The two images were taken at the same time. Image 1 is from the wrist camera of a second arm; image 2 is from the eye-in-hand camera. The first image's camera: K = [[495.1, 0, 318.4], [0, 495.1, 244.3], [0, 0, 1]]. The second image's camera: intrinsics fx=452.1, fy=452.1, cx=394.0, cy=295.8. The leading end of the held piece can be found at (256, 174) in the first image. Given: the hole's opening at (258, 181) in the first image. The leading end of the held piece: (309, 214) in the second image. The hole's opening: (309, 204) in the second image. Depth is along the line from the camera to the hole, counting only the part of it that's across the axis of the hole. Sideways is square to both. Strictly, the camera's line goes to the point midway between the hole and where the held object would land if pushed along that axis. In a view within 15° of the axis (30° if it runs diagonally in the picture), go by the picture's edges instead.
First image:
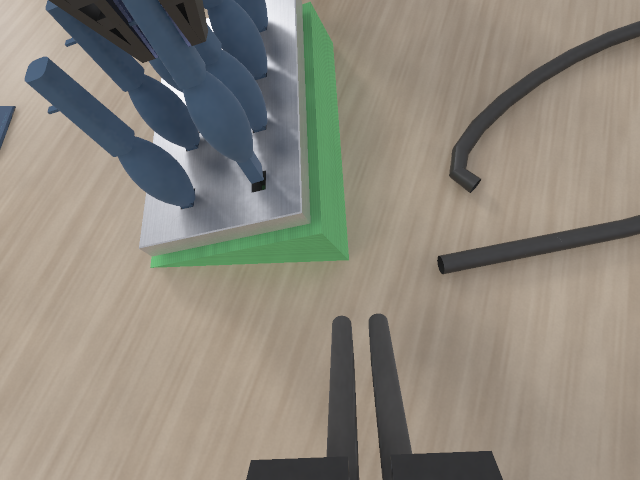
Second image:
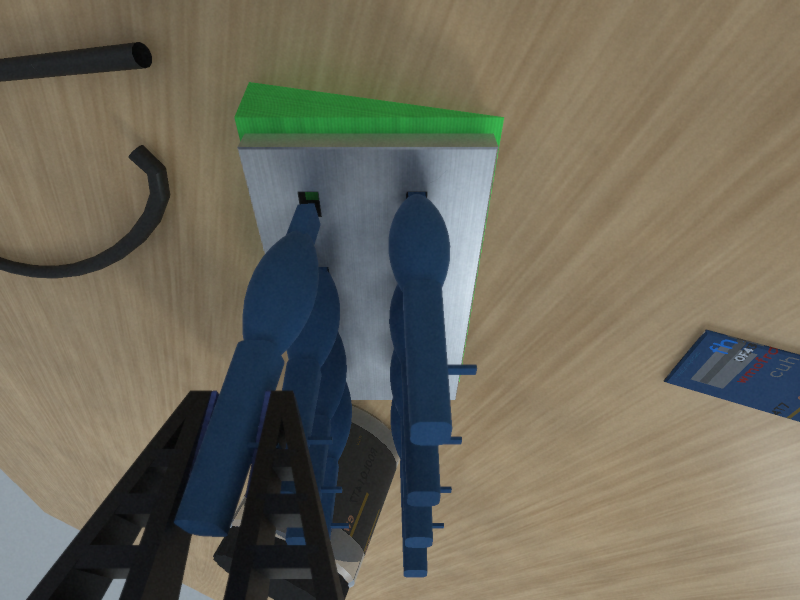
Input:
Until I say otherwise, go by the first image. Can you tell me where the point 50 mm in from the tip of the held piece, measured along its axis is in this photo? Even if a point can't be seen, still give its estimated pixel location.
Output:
(180, 56)
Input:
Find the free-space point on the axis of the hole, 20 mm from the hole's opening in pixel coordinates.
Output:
(228, 147)
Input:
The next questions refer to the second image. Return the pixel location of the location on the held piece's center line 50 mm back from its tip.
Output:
(251, 381)
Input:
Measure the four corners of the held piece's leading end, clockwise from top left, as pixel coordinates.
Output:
(297, 203), (314, 202), (320, 223), (304, 224)
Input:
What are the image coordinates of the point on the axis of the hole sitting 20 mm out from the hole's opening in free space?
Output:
(297, 254)
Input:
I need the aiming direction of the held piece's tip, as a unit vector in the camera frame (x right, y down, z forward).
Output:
[0.08, -0.72, 0.69]
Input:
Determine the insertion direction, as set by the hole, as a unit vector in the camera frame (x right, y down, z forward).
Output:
[0.00, -0.70, 0.72]
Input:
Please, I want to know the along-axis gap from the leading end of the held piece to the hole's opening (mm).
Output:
1.6 mm
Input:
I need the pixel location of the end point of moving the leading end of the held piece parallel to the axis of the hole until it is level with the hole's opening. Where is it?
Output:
(310, 210)
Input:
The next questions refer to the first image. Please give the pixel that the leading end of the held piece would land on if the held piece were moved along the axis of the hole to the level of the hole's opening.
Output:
(258, 177)
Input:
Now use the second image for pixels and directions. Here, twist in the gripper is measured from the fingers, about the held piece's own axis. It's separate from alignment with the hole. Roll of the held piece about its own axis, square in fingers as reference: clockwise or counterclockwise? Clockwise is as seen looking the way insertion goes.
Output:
counterclockwise
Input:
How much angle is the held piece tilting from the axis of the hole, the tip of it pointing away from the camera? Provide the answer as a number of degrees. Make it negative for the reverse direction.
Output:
-4
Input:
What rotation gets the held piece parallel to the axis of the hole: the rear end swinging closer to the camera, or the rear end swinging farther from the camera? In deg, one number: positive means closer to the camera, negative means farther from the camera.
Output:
4
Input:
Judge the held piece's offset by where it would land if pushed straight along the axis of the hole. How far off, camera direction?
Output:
1.7 mm too far from the camera.
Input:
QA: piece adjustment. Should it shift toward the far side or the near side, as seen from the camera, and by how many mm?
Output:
Near side, 1.7 mm
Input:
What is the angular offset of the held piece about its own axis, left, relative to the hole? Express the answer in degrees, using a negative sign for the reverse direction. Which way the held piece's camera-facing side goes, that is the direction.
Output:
8
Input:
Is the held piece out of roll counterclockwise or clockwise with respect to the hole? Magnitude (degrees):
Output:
counterclockwise, 8°
